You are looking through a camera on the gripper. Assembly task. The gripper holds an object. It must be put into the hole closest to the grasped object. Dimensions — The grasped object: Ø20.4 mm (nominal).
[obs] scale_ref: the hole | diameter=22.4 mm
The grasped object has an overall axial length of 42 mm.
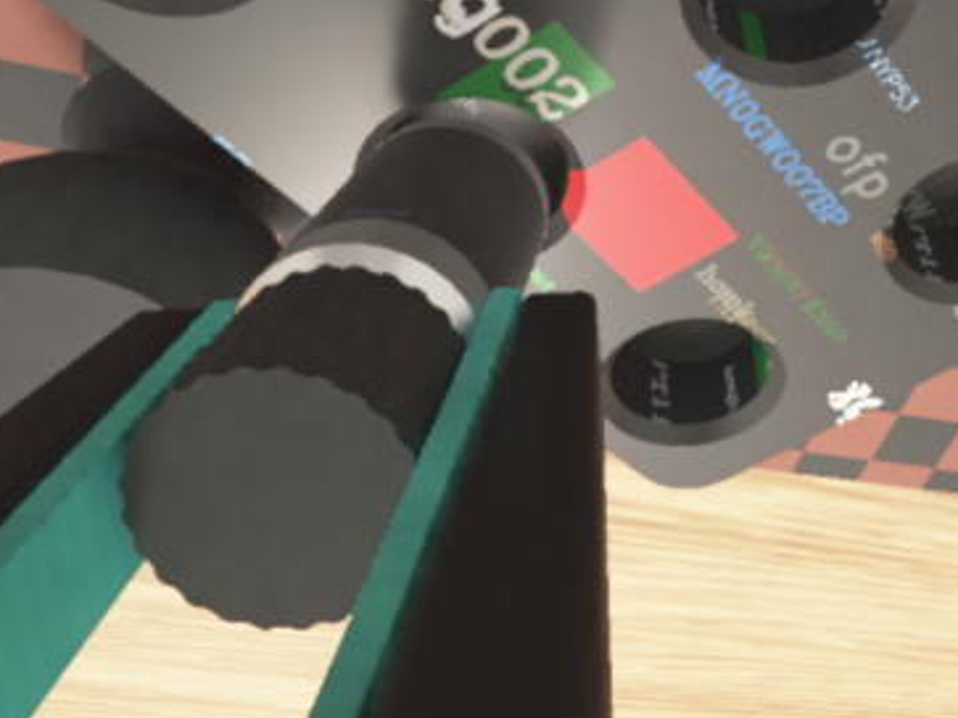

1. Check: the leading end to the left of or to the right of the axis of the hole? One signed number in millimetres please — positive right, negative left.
-1.2
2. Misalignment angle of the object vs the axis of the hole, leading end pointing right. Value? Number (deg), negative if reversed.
9.2
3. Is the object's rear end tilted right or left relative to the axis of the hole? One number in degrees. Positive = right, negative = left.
-9.2
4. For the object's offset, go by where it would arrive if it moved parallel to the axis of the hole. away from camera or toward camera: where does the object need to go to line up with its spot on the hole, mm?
away from camera, 3.7 mm
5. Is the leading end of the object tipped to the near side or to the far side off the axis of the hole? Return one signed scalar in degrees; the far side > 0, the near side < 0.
15.0
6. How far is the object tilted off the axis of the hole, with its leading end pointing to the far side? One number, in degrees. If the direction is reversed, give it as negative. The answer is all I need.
15.0
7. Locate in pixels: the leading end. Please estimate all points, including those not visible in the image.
[457, 199]
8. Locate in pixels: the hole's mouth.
[471, 187]
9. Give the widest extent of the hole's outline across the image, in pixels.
198
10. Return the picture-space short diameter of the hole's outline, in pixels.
147
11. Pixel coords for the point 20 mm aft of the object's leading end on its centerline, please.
[393, 305]
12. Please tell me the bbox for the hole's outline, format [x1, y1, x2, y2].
[371, 109, 569, 257]
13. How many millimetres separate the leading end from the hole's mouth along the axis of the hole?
6.3 mm
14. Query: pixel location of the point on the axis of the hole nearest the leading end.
[462, 226]
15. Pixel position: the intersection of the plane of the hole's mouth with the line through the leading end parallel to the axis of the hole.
[466, 161]
